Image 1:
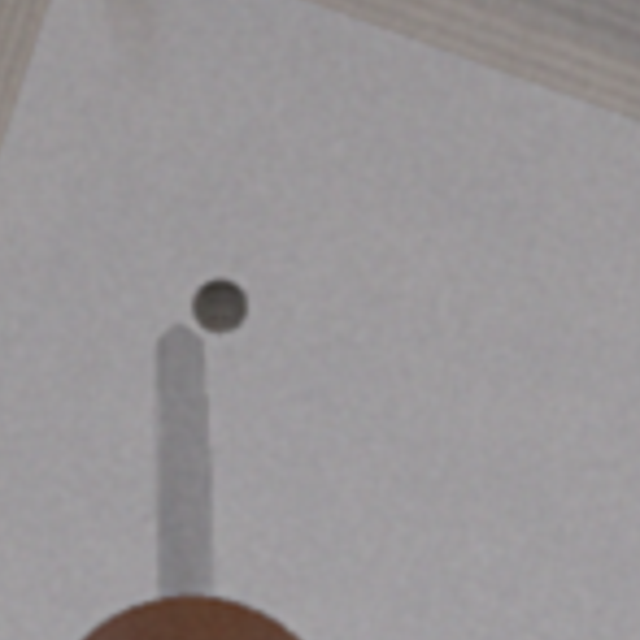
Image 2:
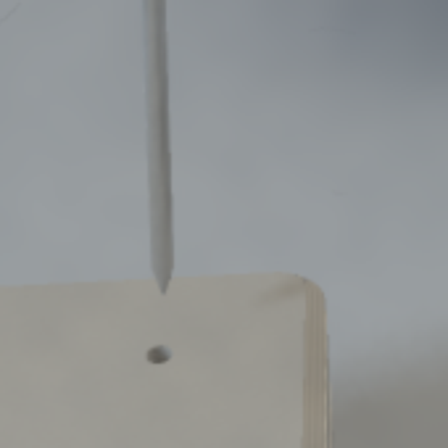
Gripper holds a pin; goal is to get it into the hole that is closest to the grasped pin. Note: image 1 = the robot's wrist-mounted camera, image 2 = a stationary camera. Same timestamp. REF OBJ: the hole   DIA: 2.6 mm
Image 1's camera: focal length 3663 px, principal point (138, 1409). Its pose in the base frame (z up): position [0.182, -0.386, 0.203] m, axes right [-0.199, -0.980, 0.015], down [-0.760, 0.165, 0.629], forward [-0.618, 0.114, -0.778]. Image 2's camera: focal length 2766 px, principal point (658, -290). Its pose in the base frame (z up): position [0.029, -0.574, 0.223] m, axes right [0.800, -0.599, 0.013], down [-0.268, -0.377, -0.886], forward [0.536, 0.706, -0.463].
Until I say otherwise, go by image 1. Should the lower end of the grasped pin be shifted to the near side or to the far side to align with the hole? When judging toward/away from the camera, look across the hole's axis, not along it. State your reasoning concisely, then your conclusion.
Image 1: tip at (179, 325), hole at (220, 306)
Image 2: tip at (163, 294), hole at (159, 354)
Let g be the gap along the axis, d the offset away from image 1's camera, and s the offset to the right in image 1
s ≈ -1.9 mm
In image 1 it looks 0.6 mm out along the axis: 0.38 g + 0.93 d + 0.01 s = 0.6
In image 2 it looks 5.7 mm out along the axis: 0.76 g - 0.19 d - 0.61 s = 5.7
Solving: g = 5.6 mm, d = -1.6 mm
Answer: Far side

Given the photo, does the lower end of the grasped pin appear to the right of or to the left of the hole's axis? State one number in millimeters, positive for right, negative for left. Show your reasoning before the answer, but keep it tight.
Tip at (179, 325), hole at (220, 306)
Gap along the axis ≈ 5.5 mm
Pushed straight in, it lands at (176, 277)
Its miss has a component of 41.5 px left
Scale that way ≈ 22.25 px/mm
Offset = 41.5 / 22.25 = 1.9 mm
Answer: -1.9

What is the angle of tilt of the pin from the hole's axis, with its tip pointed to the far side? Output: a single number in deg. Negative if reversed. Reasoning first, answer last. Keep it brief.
If it were straight, the pin would be seen about 22° from end-on
It's seen about 20° from end-on
Its tail end leans 22 - 20 = 2° to the near side, so its tip points to the far side
Answer: 2
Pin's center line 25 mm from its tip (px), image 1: (185, 553)
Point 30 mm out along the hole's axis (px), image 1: (245, 609)
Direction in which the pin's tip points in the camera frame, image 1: [0.00, -0.59, 0.81]
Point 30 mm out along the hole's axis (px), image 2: (136, 100)
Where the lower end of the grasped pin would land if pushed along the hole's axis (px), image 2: (167, 338)
